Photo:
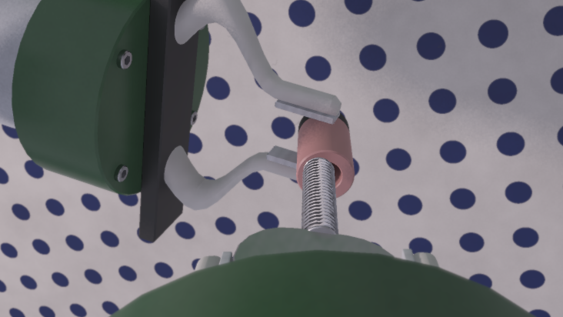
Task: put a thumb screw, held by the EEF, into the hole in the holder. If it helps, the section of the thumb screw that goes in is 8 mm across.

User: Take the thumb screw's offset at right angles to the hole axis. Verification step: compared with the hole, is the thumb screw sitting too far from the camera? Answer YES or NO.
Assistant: NO
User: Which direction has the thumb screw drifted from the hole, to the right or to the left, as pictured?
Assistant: It has drifted to the left.
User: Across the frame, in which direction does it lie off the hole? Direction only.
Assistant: left
